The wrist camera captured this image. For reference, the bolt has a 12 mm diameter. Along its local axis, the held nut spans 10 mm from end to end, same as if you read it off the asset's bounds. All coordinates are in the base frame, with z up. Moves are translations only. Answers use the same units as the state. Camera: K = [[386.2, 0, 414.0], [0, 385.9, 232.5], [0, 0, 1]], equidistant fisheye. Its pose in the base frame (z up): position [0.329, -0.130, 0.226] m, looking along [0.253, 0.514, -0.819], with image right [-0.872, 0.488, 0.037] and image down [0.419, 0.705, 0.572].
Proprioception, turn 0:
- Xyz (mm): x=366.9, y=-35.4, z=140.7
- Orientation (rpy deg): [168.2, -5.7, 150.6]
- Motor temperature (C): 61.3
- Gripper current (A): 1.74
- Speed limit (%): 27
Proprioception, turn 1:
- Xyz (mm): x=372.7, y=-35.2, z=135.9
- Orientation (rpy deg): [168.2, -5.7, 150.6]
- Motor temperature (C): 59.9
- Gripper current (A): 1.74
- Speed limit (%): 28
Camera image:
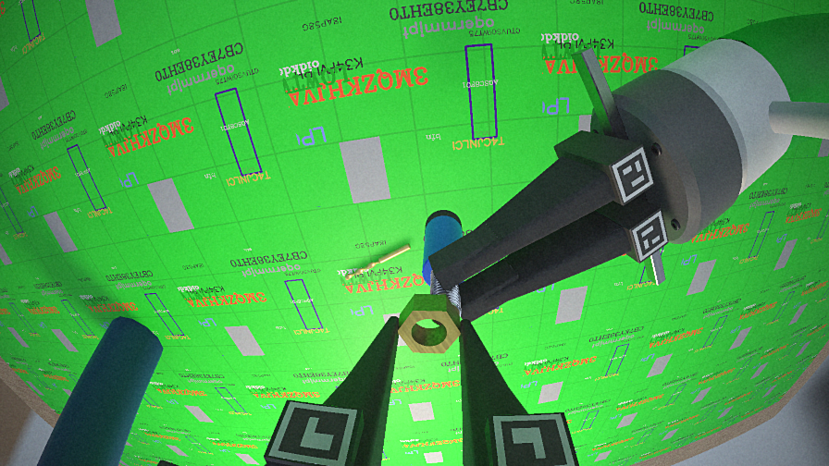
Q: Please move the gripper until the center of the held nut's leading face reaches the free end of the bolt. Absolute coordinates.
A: x=367.7, y=-32.4, z=136.0
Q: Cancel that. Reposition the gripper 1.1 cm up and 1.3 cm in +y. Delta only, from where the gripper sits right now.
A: x=0.0, y=13.0, z=11.0
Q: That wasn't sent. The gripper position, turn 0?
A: x=366.9, y=-35.4, z=140.7
